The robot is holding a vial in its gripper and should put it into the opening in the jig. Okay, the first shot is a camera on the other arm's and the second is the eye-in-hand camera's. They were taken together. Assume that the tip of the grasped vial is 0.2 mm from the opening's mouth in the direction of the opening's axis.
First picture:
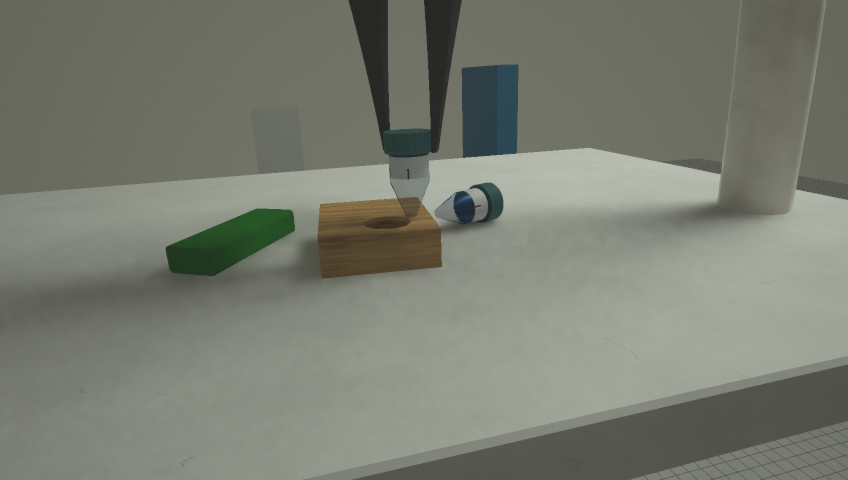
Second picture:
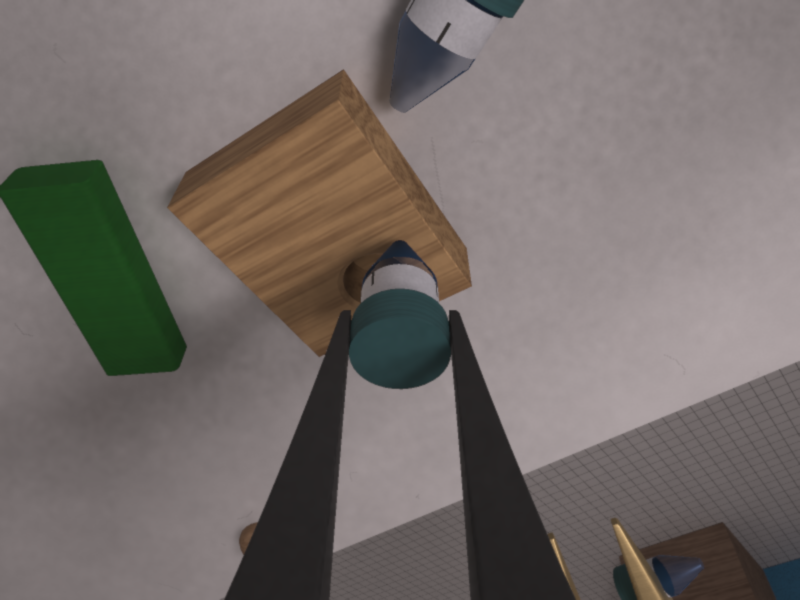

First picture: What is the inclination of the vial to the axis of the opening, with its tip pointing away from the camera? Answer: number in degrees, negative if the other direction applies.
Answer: 0
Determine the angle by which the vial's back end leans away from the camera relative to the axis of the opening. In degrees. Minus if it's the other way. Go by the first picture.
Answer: 0
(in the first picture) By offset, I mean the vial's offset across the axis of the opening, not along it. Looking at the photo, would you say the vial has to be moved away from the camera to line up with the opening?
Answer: No
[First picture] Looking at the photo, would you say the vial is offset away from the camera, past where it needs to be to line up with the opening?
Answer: Yes
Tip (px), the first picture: (411, 216)
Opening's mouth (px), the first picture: (387, 222)
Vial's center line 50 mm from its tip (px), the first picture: (407, 131)
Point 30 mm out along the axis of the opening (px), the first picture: (384, 171)
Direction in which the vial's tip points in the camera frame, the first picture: [0.04, 0.95, 0.30]
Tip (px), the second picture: (399, 247)
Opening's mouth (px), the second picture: (376, 284)
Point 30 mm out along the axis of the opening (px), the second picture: (373, 344)
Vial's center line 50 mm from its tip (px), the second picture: (399, 354)
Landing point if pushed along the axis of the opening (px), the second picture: (399, 246)
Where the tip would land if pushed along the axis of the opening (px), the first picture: (411, 216)
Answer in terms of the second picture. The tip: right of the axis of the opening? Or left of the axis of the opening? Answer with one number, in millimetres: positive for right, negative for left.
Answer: 8
